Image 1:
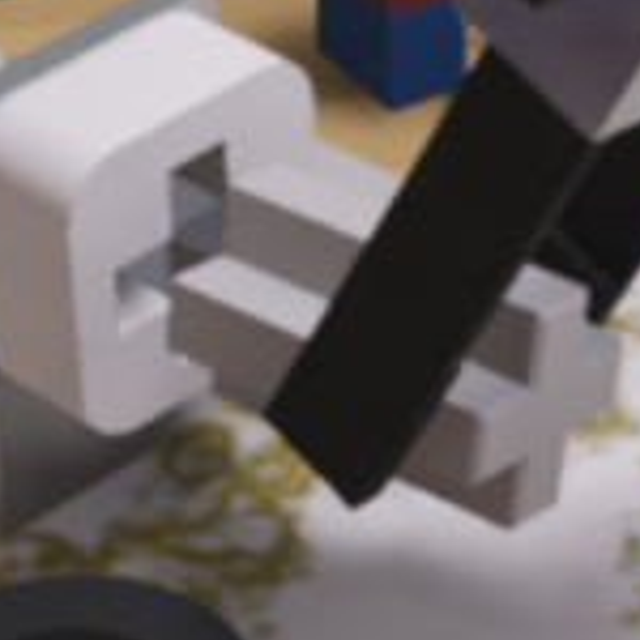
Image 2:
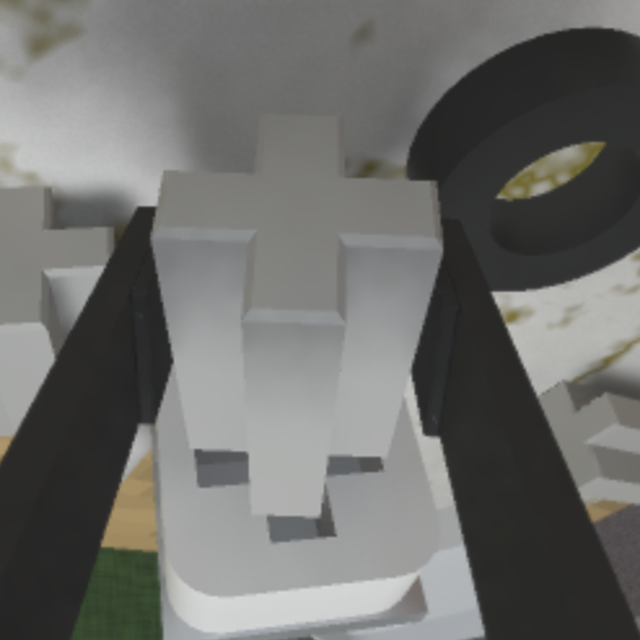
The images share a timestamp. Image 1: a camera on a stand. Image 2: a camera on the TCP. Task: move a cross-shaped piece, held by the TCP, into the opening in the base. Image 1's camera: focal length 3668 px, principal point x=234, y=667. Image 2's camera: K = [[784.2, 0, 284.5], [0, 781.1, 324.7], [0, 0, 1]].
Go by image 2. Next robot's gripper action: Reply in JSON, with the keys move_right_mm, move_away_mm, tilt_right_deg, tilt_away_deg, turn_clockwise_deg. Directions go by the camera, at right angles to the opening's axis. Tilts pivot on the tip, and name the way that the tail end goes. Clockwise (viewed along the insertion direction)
{"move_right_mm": 1.0, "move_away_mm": -0.9, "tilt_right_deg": 5, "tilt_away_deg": 2, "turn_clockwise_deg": -11}
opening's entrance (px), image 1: x=202, y=254
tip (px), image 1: x=239, y=277
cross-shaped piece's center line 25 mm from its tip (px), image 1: x=351, y=326
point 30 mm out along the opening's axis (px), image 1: x=324, y=320
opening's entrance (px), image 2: x=288, y=450
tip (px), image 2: x=289, y=427
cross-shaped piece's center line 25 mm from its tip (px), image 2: x=291, y=363
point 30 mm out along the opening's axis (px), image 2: x=307, y=377
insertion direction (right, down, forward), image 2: [-0.12, 0.59, 0.80]
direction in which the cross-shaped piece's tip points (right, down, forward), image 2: [-0.02, 0.58, 0.81]
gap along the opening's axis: 8.5 mm
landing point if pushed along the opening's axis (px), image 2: x=284, y=445
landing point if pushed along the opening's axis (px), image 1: x=205, y=258
